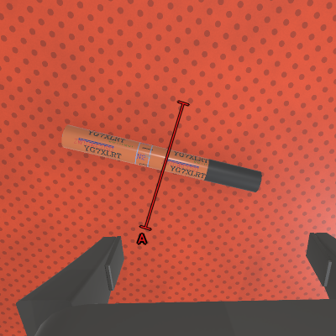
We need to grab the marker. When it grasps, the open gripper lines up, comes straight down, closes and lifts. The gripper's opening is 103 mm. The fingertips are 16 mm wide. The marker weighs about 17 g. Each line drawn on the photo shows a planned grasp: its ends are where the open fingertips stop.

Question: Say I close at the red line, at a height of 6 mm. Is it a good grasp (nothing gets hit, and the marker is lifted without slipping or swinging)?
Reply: Yes
